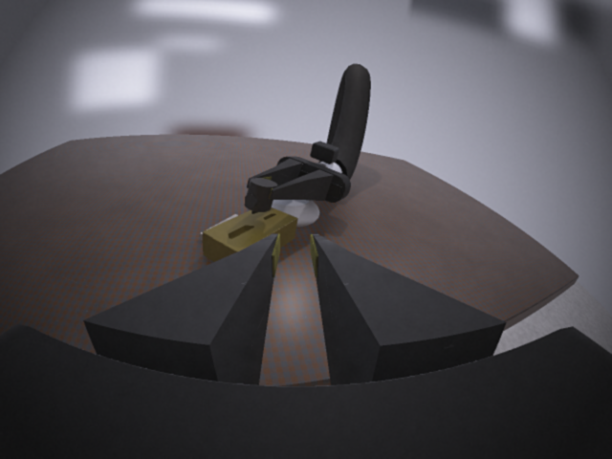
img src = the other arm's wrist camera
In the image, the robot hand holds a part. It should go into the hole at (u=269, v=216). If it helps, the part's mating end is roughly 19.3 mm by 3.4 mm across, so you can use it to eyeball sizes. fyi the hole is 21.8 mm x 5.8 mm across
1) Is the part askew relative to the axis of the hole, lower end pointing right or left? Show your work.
Lower end at [256, 212]
30 mm back along its center line: [262, 186]
If it were straight, that would be at [258, 186]
The difference has a component of 3.9 px right
At about 0.95 px/mm, that's 3.9 / 0.95 = 4.1 mm
Its top leans asin(4.1 / 30) = 8° that way, so its lower end points left
Answer: Left
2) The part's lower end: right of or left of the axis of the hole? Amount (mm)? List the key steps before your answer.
Lower end at [256, 212], hole at [269, 216]
Gap along the axis ≈ 10.7 mm
Pushed straight in, it lands at [255, 220]
Its miss has a component of 13.1 px left
Scale that way ≈ 0.87 px/mm
Offset = 13.1 / 0.87 = 15.1 mm
Answer: Left, 15.1 mm
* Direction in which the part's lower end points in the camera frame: [-0.29, 0.87, 0.41]
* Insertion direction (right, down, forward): [-0.16, 0.86, 0.48]
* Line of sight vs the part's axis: 68°
